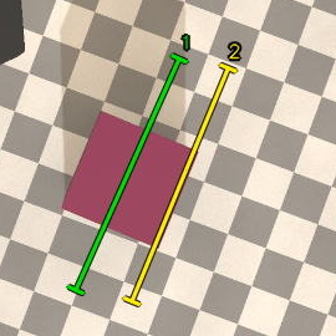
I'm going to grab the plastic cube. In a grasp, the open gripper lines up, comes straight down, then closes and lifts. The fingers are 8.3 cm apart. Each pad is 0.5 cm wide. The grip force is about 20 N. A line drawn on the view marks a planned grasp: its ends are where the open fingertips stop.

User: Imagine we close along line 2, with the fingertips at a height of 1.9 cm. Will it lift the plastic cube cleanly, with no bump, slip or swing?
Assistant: Yes.
